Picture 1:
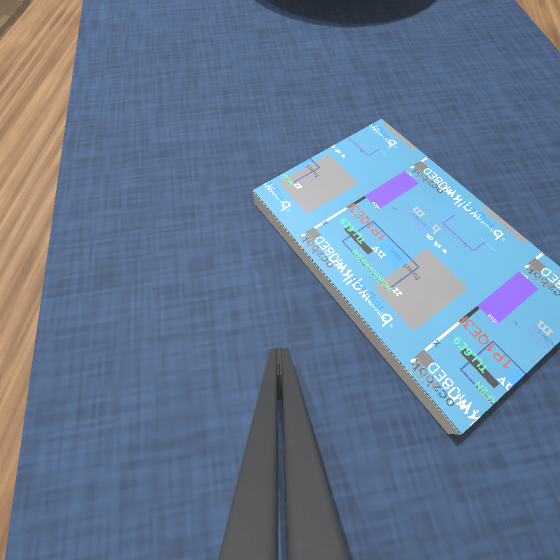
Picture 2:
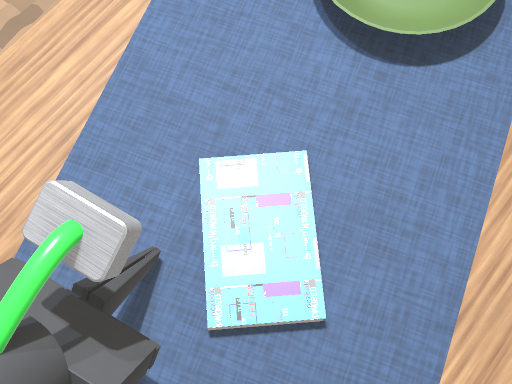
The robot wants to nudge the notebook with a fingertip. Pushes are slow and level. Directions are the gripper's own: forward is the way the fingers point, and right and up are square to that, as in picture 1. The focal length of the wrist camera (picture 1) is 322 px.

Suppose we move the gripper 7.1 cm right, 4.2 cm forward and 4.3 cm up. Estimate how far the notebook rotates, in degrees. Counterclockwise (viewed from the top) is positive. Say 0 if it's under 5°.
0
